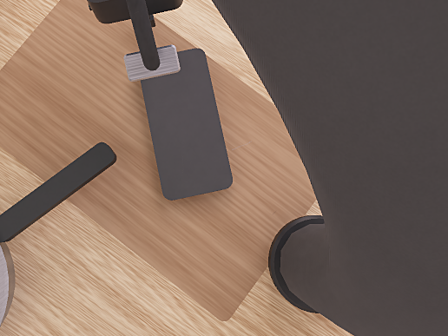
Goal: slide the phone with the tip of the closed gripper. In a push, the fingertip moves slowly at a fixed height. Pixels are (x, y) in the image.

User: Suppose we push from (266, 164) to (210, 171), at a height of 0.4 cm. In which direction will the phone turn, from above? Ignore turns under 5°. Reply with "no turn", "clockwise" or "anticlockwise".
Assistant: clockwise
